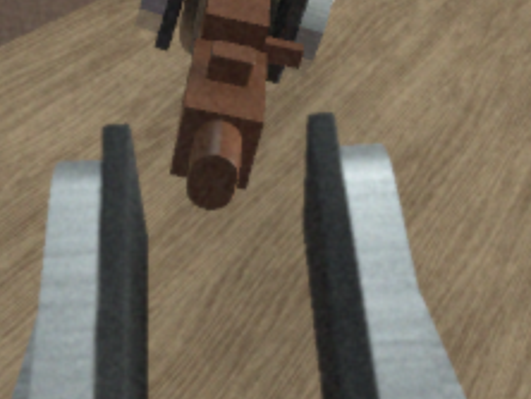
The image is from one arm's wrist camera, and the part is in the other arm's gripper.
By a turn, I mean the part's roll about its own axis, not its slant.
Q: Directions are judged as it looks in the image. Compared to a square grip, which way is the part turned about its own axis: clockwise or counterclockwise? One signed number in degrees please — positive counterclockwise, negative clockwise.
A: +5
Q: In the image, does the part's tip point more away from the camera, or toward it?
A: Toward
